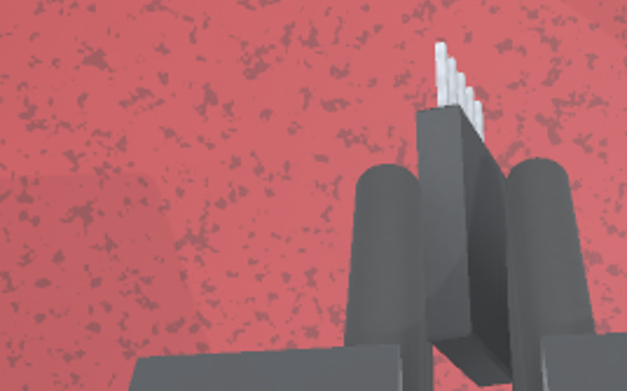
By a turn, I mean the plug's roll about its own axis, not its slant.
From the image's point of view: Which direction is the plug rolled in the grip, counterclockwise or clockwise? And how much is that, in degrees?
counterclockwise, 15.4°
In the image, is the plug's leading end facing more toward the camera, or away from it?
away
